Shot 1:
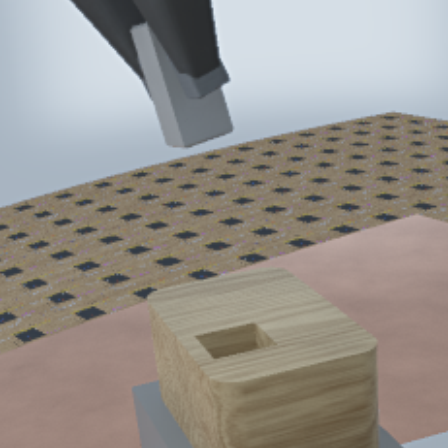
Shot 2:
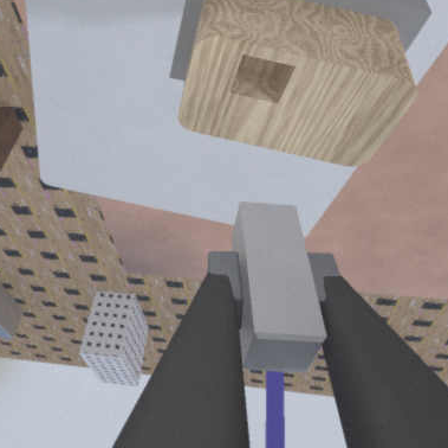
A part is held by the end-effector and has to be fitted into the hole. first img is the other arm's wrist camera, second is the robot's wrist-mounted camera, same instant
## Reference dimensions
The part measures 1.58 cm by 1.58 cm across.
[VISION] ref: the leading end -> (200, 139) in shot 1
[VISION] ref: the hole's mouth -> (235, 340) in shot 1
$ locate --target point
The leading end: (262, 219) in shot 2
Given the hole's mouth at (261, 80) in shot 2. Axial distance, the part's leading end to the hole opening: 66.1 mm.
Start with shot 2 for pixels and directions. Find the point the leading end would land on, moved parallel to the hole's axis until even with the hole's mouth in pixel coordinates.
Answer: (264, 71)
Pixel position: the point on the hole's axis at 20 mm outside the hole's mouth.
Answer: (260, 115)
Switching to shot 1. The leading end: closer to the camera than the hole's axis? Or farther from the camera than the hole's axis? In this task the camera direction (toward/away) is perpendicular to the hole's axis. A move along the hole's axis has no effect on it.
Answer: Closer
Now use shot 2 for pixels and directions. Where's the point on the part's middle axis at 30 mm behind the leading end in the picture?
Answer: (277, 321)
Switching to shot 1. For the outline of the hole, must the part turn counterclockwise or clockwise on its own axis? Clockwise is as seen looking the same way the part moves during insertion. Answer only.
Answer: Clockwise
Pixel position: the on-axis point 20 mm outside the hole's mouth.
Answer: (229, 281)
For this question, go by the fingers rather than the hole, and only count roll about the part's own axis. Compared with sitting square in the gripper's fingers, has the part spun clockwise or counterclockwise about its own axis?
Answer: Clockwise
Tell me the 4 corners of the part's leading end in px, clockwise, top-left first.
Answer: (170, 146), (212, 131), (230, 133), (187, 148)
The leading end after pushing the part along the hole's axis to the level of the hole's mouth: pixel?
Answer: (221, 343)
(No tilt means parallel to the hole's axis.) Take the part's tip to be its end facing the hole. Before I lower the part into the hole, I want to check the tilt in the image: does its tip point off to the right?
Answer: Yes
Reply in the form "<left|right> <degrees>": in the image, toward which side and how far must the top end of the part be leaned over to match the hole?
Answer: right 11
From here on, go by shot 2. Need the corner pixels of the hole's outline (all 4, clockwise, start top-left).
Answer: (242, 54), (295, 66), (278, 103), (229, 92)
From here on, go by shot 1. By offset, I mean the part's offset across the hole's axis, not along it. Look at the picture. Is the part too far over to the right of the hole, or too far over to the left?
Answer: left
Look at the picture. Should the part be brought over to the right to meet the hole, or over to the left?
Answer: right
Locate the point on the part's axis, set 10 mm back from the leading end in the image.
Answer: (190, 107)
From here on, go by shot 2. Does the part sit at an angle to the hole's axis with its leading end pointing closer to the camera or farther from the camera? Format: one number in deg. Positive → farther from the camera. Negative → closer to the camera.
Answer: 8
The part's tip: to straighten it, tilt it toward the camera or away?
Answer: Toward, by 8°.
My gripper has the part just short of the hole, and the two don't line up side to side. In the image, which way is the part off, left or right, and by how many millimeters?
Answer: Right, 1.3 mm
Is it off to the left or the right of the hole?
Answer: right
